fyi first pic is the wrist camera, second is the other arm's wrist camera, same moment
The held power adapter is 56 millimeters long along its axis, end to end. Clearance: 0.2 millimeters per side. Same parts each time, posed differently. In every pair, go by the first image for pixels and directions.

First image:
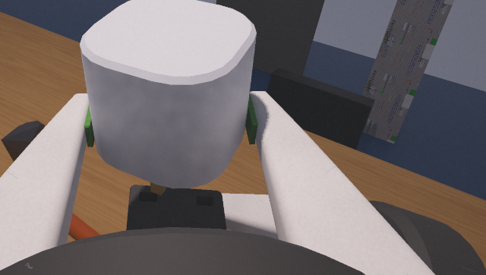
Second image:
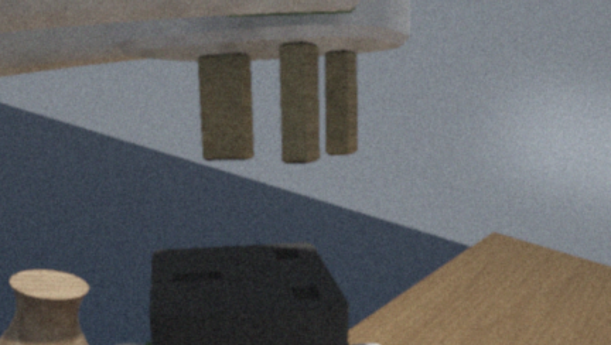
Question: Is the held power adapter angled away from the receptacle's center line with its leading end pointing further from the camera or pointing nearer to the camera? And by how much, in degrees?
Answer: Further, 1.4°
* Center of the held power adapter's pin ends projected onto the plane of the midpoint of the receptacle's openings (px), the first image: (165, 206)

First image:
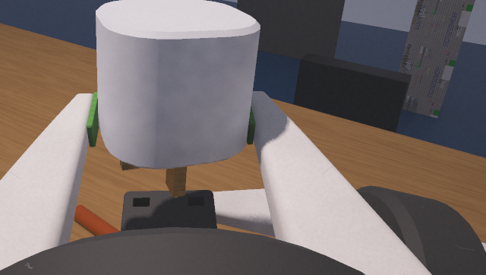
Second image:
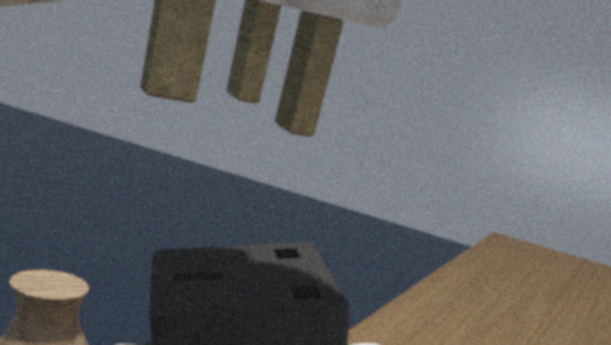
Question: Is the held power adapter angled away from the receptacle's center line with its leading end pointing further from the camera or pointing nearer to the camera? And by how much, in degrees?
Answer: Nearer, 13.9°
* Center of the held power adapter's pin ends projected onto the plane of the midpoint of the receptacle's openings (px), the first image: (169, 229)

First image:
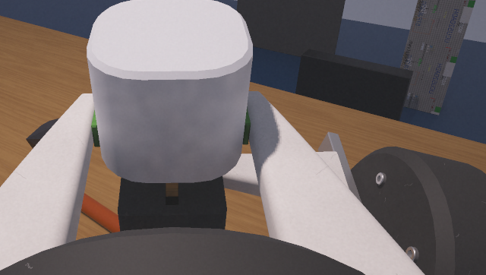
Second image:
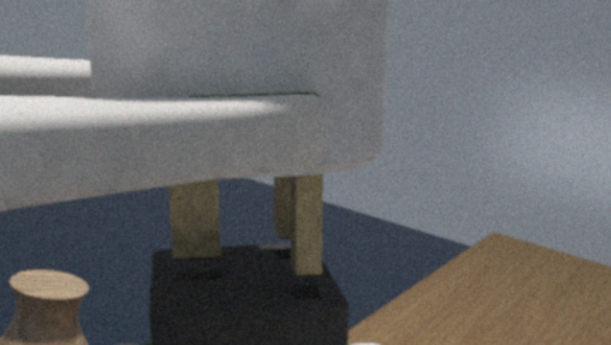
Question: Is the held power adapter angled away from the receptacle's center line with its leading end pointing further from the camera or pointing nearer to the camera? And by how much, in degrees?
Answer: 0.0°
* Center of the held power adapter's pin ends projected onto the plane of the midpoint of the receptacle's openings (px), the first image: (171, 178)

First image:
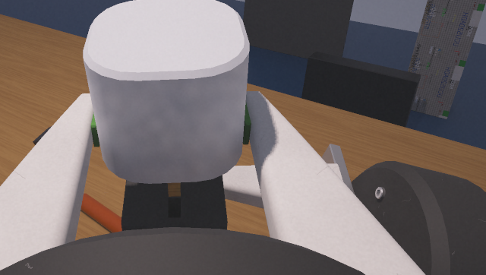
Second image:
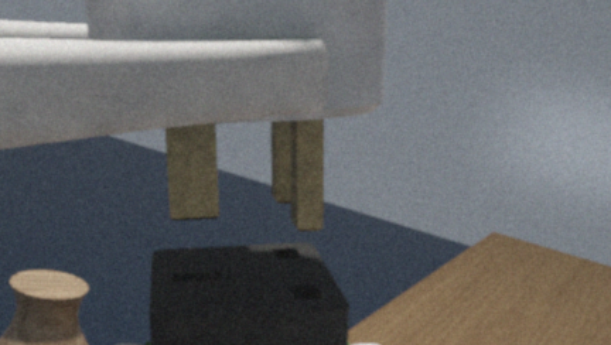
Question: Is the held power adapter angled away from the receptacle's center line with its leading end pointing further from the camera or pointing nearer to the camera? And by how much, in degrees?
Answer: 0.0°
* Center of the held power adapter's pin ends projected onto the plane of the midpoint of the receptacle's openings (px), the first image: (174, 191)

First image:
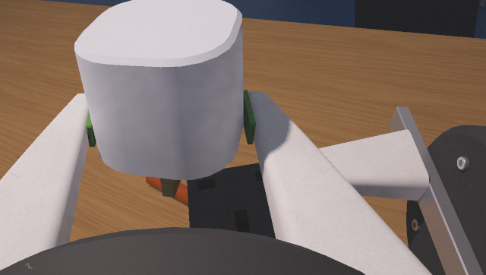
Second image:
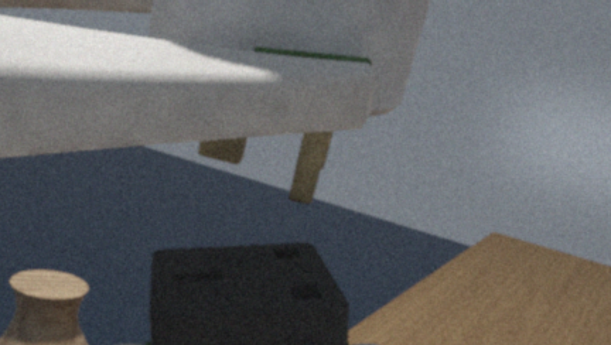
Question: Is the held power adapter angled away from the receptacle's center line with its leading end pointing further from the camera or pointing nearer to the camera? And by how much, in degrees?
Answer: Nearer, 10.4°
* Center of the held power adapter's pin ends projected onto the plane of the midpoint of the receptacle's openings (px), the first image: (186, 196)
